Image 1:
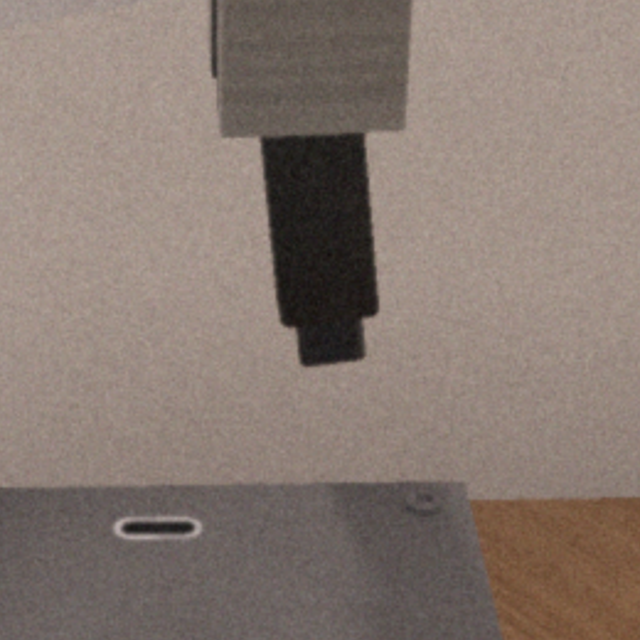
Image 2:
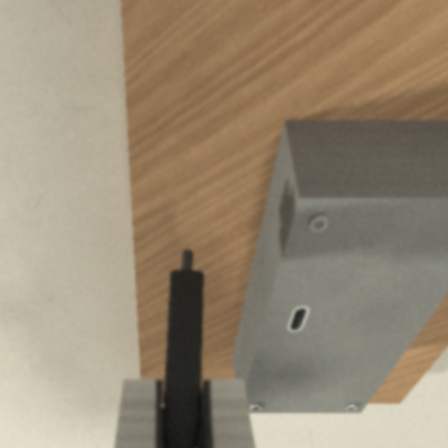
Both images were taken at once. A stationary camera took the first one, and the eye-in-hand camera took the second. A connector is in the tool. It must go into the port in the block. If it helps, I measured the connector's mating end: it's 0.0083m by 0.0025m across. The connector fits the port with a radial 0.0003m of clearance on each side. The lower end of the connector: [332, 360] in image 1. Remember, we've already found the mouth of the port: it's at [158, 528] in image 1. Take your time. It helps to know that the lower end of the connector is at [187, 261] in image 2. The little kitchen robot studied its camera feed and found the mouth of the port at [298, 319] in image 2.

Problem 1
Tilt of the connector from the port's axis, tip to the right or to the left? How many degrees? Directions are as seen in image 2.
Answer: Right, 5°
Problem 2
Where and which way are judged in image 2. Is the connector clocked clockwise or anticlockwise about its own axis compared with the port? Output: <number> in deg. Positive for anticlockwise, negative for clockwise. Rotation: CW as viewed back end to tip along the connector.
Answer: 0
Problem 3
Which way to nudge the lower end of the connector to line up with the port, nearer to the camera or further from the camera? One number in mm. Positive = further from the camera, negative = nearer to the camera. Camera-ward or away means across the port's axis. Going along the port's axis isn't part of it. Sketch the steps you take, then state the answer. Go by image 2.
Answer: Image 2: tip at [187, 261], port at [298, 319]
Image 1: tip at [332, 360], port at [158, 528]
Let g be the gap along the axis, d the offset away from image 2's camera, and s the offset to the right in image 2
s ≈ -25.3 mm
In image 2 it looks -18.3 mm out along the axis: 0.77 g + 0.63 d + 0.07 s = -18.3
In image 1 it looks 20.9 mm across the axis (right is positive): -0.95 d + 0.31 s = 20.9
Solving: g = 3.3 mm, d = -30.3 mm
Final answer: 30.3
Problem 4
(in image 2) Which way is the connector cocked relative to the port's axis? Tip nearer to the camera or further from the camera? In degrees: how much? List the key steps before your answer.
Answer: Tip at [187, 261]
30 mm back along its center line: [182, 379]
If it were straight, that would be at [191, 369]
The difference has a component of 9.9 px further from the camera
At about 2.91 px/mm, that's 9.9 / 2.91 = 3.4 mm
Its back end leans asin(3.4 / 30) = 7° that way, so its tip points nearer to the camera
Final answer: Nearer, 7°
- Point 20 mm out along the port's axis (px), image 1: [162, 381]
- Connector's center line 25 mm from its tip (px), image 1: [315, 177]
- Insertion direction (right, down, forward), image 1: [0.02, 0.81, 0.58]
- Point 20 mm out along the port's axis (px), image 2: [308, 380]
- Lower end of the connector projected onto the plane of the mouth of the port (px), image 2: [186, 250]
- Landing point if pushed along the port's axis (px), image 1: [331, 383]
